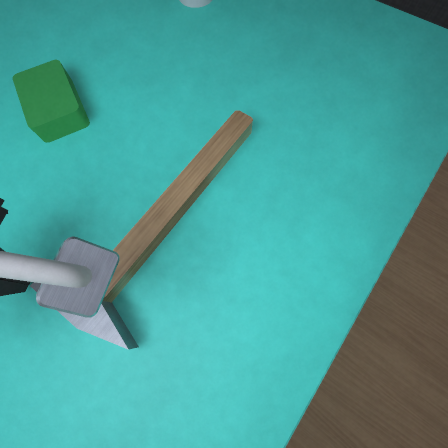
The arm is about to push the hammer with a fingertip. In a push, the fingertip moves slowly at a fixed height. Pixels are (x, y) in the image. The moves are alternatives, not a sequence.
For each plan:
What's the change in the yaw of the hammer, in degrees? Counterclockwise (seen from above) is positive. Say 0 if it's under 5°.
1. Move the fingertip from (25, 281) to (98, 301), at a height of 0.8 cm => 17
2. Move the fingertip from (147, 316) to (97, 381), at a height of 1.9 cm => -28
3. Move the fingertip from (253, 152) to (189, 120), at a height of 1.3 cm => 18
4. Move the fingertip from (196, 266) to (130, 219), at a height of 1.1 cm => 28
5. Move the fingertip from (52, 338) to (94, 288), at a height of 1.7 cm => 0
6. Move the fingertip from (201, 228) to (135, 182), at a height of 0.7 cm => 32
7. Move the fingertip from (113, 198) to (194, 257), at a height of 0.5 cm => -42
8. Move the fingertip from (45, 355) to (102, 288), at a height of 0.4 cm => 0
